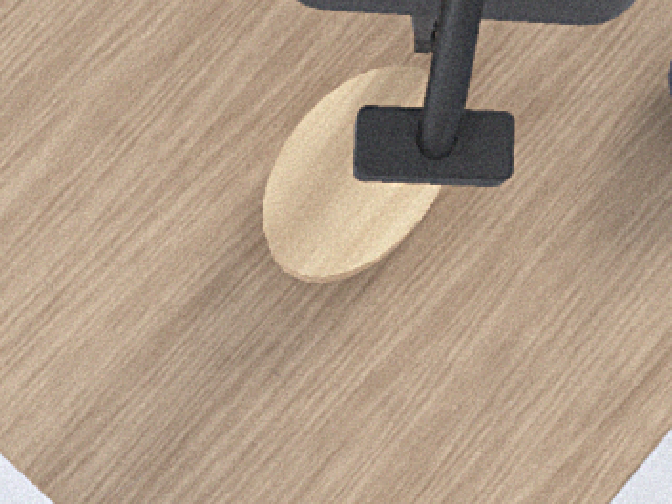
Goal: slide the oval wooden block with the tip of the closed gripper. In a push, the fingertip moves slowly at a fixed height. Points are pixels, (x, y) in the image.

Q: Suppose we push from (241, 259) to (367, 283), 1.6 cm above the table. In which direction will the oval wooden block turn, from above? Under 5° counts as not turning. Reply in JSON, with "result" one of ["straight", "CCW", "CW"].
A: {"result": "CCW"}

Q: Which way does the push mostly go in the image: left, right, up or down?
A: right
